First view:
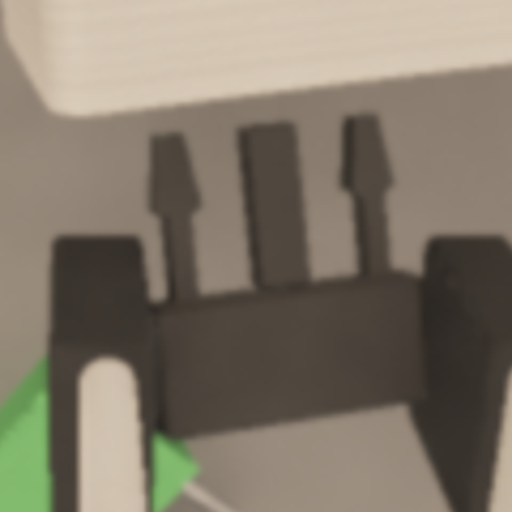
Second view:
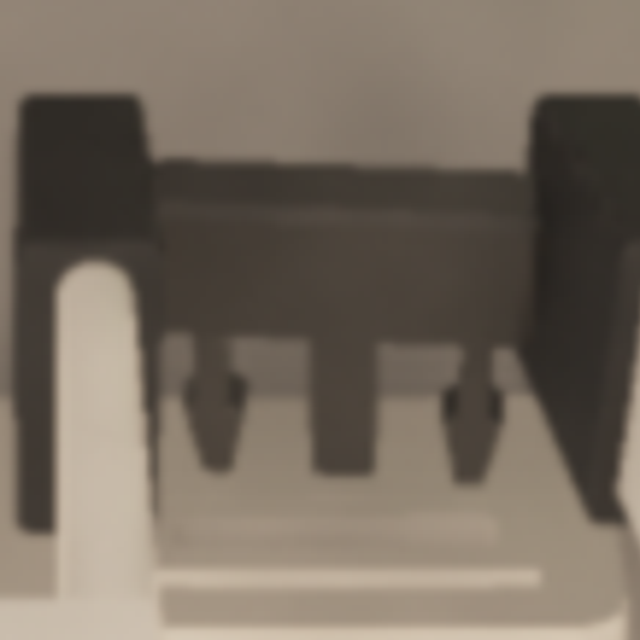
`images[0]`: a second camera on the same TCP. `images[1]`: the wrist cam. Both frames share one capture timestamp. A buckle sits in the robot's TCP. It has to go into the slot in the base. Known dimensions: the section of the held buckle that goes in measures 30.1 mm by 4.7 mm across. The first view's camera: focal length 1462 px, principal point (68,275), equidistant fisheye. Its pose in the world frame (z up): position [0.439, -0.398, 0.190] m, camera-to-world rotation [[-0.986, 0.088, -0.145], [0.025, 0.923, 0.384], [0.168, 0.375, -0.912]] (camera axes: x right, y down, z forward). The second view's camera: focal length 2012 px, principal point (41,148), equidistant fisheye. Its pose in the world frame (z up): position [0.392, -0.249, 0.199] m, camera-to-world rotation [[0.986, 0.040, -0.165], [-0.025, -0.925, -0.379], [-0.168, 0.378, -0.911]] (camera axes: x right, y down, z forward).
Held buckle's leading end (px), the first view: (265,123)
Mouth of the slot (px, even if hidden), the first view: (275,69)
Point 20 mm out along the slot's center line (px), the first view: (282,231)
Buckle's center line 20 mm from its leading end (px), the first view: (282,292)
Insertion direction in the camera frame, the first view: [-0.09, -0.92, -0.39]
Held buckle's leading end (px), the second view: (344,461)
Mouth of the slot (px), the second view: (335,532)
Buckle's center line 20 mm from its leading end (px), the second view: (343,314)
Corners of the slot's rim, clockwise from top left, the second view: (178,516), (494,515), (496,547), (172,547)
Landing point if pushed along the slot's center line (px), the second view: (345,521)
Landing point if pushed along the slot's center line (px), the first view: (262,66)
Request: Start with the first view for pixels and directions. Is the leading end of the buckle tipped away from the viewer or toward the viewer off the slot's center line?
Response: Away
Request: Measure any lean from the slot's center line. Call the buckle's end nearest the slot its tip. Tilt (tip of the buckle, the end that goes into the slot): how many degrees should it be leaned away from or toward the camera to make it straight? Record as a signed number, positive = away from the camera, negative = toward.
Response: -17°
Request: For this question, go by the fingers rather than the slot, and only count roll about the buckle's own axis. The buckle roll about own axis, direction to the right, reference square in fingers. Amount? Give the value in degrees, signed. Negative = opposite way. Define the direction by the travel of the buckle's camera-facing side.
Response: 11
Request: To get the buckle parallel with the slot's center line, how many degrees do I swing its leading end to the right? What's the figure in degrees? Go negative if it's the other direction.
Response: 3
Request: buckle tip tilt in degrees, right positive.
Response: -3
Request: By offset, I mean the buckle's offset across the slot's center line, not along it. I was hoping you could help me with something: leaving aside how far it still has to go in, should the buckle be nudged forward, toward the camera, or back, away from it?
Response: forward
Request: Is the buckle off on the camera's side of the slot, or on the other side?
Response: the other side
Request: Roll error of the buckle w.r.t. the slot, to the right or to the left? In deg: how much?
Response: 3° right
